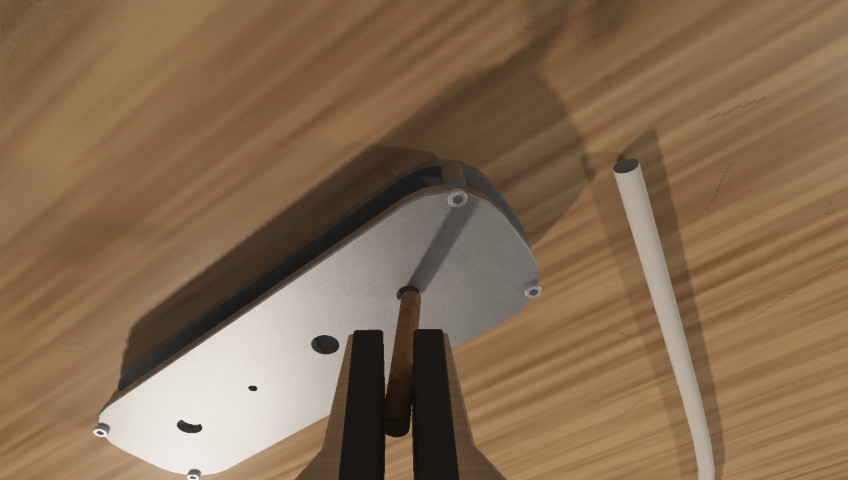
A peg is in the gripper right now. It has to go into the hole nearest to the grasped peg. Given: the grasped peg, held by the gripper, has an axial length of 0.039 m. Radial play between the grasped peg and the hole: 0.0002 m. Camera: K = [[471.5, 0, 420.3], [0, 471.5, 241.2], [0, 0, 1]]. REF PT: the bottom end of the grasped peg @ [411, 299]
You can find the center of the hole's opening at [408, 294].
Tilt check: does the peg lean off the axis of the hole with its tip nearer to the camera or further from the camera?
further

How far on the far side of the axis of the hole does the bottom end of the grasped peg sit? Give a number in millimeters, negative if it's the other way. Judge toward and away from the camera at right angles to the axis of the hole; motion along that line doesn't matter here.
0.0
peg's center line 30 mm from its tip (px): [400, 389]
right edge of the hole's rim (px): [419, 294]
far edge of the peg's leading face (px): [411, 307]
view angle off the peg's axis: 35°
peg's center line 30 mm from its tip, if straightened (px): [415, 403]
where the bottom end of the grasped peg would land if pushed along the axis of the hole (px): [411, 294]
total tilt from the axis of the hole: 9°
